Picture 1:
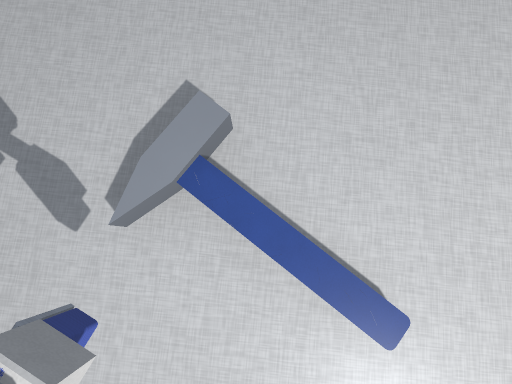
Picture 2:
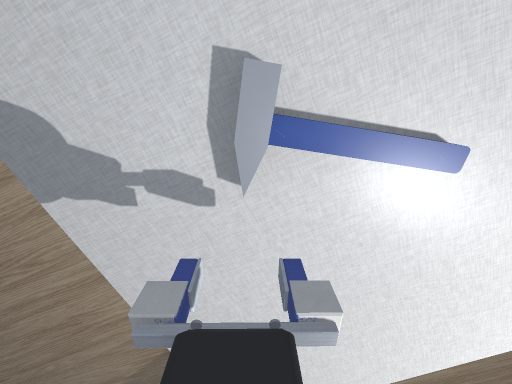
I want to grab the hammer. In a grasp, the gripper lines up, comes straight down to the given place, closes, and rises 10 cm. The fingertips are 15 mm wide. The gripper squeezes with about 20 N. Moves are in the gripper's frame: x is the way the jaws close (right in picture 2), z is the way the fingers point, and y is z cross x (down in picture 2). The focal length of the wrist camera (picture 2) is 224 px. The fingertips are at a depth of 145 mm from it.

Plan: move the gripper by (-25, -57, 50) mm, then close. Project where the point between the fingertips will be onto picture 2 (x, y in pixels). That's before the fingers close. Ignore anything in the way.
(209, 163)

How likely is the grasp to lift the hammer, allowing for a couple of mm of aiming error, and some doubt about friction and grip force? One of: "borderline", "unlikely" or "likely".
unlikely
